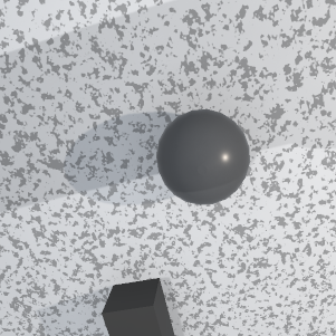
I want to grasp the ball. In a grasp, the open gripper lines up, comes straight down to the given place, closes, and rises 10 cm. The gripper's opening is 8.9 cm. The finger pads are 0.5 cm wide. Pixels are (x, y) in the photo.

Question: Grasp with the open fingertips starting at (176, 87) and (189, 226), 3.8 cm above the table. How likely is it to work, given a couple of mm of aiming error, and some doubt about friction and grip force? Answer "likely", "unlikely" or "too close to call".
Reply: too close to call
